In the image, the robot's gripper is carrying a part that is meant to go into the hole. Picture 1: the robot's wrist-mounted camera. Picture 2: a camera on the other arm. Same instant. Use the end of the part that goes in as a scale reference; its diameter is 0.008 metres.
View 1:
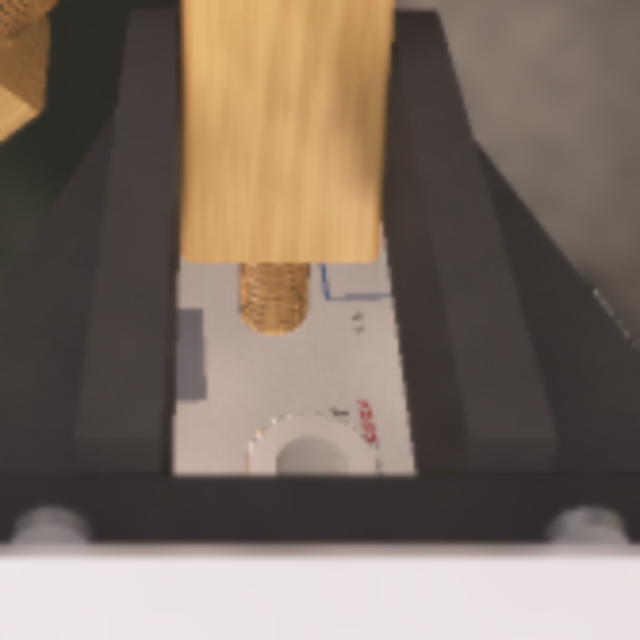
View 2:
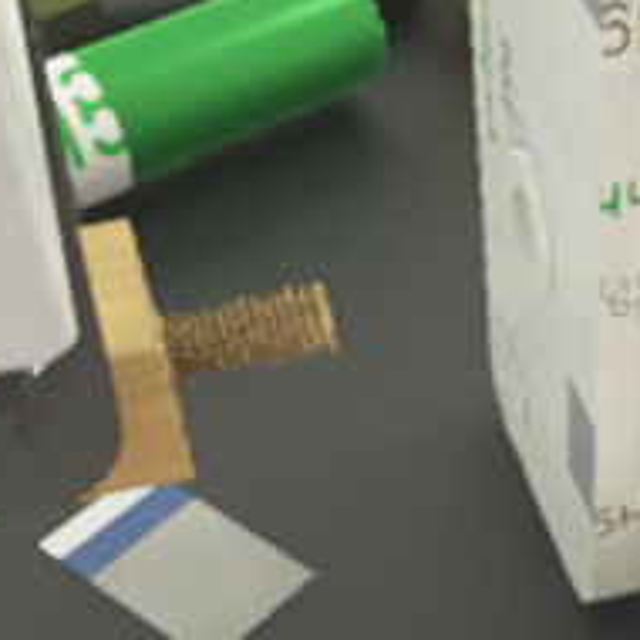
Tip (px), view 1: (273, 310)
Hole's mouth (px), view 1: (312, 466)
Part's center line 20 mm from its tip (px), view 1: (277, 178)
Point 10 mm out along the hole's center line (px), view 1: (315, 411)
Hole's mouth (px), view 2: (523, 225)
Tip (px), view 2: (327, 317)
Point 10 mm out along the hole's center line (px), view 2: (437, 242)
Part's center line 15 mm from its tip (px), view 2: (188, 345)
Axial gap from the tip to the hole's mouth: 0.0239 m
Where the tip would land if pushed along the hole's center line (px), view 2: (537, 274)
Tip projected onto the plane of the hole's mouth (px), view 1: (269, 447)

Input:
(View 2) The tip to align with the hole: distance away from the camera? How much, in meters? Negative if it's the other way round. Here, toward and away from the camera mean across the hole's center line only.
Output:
+0.0020

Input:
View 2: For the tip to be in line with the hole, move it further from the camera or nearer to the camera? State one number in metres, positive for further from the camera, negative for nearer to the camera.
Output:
+0.0020

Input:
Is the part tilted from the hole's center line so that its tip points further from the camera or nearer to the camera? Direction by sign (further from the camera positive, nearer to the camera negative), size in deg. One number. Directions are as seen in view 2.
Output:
0

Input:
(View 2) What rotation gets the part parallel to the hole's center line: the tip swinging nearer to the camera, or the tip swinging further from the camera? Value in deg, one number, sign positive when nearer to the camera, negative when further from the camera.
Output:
0

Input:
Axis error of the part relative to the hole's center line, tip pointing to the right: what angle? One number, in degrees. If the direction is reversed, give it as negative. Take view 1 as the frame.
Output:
0

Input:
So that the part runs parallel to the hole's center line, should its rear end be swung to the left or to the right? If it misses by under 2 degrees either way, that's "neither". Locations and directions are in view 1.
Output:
neither
